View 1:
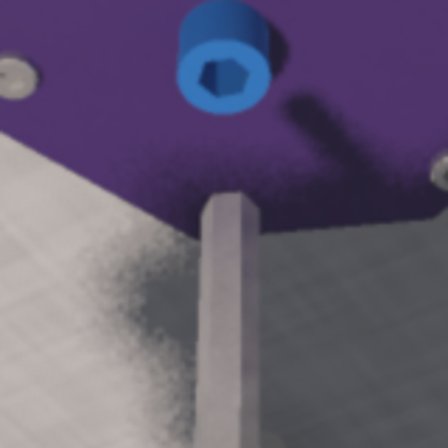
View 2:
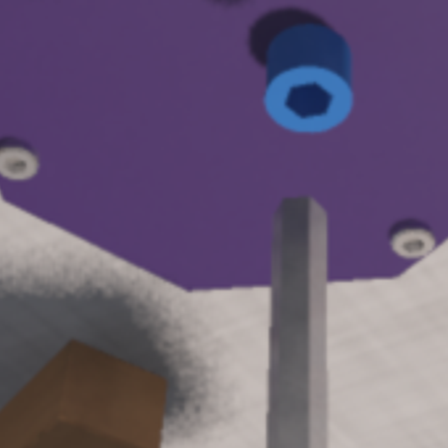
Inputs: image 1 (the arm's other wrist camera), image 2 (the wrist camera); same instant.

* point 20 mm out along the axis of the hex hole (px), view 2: (306,212)
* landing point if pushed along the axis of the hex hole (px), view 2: (302,90)
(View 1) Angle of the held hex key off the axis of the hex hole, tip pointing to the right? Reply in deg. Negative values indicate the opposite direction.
0
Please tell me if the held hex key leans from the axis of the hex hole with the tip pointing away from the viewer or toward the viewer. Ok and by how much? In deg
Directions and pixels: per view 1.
toward, 2°
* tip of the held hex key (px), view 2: (299,211)
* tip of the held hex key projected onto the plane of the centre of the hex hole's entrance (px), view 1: (230,89)
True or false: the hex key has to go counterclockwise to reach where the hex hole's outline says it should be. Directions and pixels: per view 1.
True.
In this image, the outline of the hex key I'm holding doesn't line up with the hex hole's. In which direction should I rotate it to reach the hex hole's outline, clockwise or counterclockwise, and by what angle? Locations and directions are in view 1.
Counterclockwise, 7°.
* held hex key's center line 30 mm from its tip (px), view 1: (227,425)
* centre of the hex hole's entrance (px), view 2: (308,100)
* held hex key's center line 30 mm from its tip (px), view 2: (297,416)
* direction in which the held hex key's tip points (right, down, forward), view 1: [0.03, -0.73, 0.68]
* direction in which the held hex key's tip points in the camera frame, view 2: [0.03, -0.73, 0.68]
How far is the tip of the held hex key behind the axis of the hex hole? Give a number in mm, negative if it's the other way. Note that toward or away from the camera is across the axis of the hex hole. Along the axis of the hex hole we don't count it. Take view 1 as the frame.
2
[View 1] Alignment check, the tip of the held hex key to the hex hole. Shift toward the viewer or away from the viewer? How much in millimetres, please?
toward, 2 mm
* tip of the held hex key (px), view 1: (230,208)
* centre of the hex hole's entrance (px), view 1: (223,77)
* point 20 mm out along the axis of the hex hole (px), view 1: (222,186)
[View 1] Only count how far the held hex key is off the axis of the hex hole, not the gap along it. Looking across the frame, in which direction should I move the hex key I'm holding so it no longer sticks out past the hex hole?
To the left.
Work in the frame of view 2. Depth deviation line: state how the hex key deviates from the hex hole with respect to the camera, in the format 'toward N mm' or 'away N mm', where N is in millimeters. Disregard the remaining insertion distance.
toward 2 mm
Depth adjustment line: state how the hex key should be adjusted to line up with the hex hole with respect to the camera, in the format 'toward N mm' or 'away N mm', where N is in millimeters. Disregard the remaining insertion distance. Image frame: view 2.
away 2 mm
